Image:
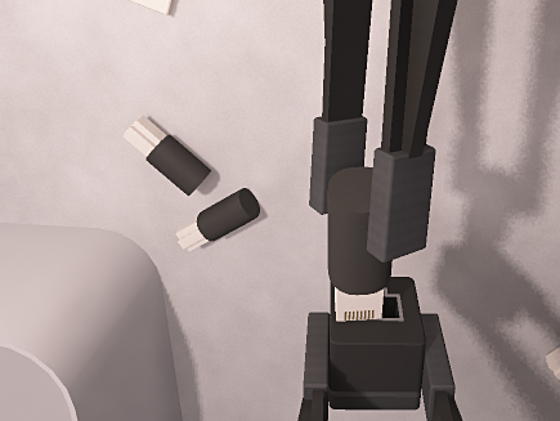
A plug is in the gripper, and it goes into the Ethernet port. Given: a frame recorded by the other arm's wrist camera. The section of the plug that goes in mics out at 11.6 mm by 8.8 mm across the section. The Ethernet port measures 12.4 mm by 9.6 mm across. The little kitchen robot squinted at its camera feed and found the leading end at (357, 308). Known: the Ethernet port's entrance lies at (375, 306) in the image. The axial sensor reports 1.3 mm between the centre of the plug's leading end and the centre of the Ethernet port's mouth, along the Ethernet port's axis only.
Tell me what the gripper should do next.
Tilt the plug's back end 11 degrees further from the camera, pivoting on its leading end. Roll it 4 degrees clockwise, as seen from its back end. Shift the plug 4.5 mm to the right and 2.5 mm further from the camera. Then guide it straight in.
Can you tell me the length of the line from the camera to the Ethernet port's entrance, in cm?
15.1 cm
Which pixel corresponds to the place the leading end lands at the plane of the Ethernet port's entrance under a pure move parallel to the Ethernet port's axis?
(357, 313)
